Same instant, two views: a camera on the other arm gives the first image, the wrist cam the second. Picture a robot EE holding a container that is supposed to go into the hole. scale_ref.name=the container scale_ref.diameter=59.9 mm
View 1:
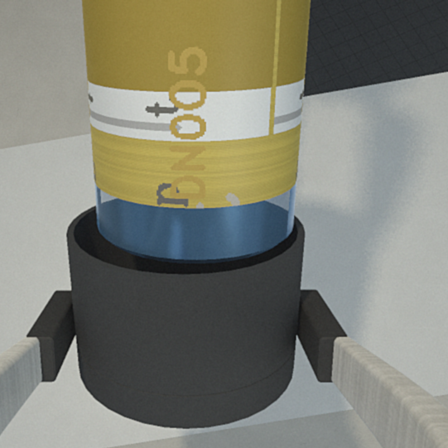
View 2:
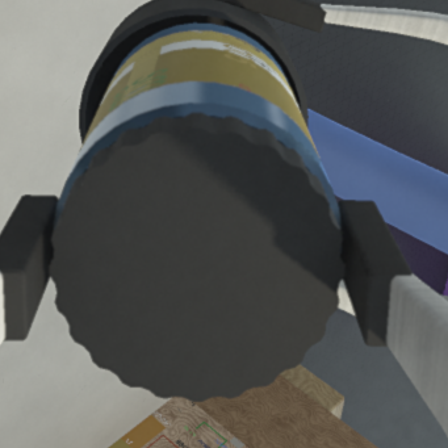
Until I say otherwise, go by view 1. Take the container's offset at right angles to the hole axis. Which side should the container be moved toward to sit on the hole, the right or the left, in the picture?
left
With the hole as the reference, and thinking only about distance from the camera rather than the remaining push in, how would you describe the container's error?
Closer to the camera than the target
